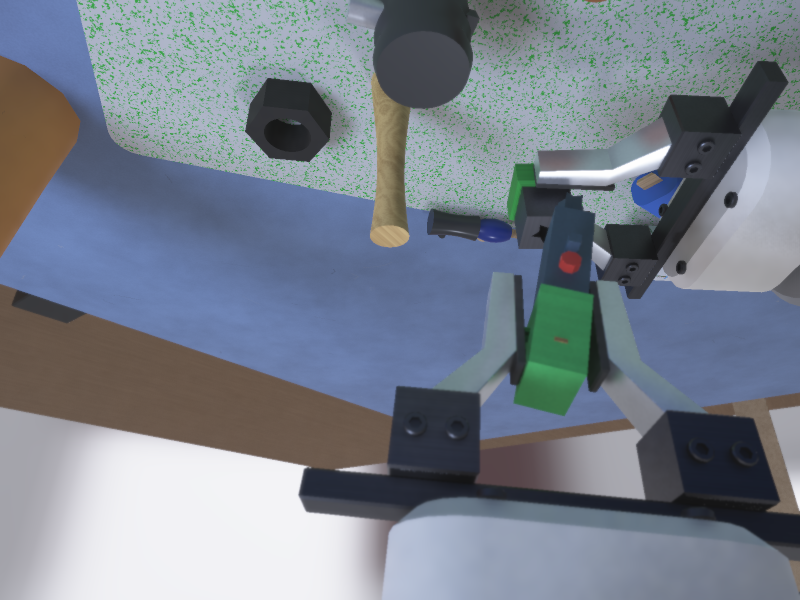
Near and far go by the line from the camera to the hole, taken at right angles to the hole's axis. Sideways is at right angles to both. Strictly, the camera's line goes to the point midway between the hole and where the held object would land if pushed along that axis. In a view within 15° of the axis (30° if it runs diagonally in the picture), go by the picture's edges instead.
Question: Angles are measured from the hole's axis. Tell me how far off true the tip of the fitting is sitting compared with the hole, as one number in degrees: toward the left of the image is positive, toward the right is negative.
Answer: -13°

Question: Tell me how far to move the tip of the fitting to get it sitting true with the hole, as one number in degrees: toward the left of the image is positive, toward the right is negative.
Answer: 13°

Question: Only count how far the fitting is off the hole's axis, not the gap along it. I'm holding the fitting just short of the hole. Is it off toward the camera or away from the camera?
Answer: It's off toward the camera.

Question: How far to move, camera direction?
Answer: 17 mm away from the camera.

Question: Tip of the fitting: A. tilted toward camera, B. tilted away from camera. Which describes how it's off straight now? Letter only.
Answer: B

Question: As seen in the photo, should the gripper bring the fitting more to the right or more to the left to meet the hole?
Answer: It should bring it more to the left.
